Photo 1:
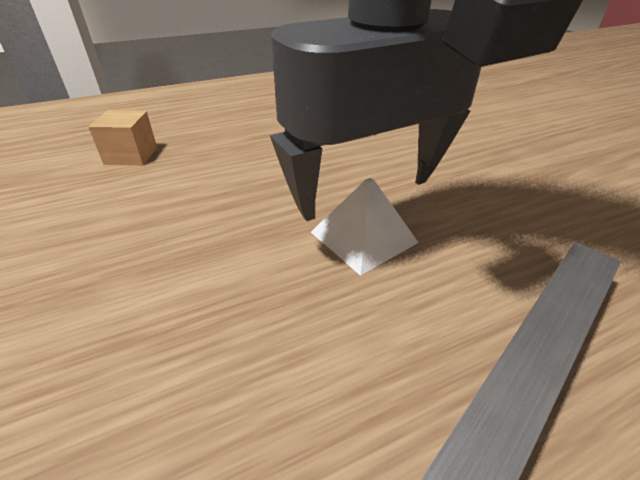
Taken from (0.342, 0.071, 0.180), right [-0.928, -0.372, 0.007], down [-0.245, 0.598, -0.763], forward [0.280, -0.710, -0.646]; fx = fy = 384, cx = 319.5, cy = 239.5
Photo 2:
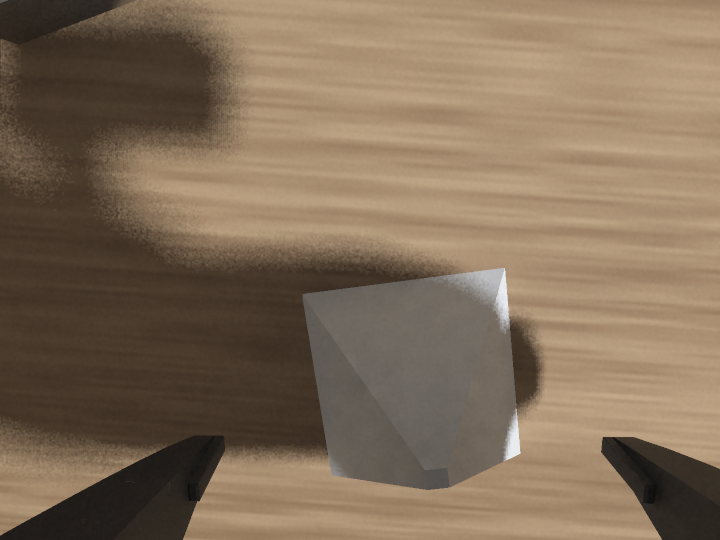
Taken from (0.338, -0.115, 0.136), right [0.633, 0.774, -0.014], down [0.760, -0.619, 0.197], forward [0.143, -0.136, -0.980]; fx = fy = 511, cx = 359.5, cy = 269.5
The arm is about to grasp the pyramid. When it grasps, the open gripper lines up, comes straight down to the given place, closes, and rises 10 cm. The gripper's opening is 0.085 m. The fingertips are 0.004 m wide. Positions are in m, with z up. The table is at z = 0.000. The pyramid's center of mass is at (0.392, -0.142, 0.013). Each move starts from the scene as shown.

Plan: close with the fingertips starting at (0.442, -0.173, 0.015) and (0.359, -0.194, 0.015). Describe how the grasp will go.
The fingers miss it, and close on air.

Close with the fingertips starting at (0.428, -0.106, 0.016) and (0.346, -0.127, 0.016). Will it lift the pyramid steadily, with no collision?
No
